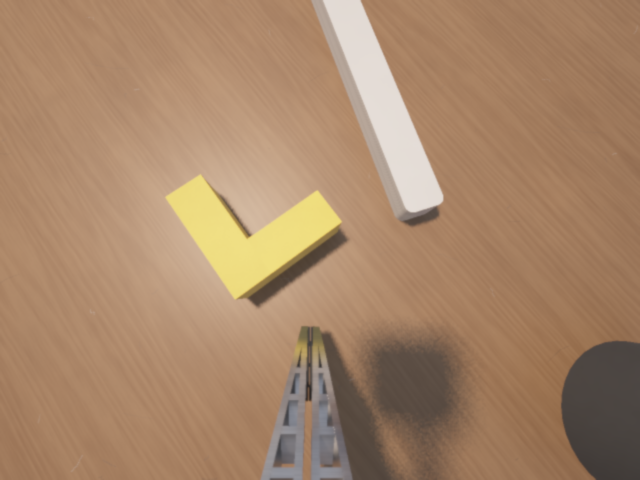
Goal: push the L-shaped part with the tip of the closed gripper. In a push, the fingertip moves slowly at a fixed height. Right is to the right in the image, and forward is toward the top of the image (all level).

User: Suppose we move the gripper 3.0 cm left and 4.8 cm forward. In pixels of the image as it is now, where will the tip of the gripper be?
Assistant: [256, 247]

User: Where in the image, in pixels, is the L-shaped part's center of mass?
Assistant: [253, 237]

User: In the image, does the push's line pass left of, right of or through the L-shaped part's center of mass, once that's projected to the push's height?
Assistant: Through it

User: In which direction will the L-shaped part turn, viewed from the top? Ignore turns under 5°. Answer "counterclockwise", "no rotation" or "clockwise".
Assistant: no rotation

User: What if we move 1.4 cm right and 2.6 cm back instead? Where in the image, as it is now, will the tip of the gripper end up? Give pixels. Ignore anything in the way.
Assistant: [337, 388]
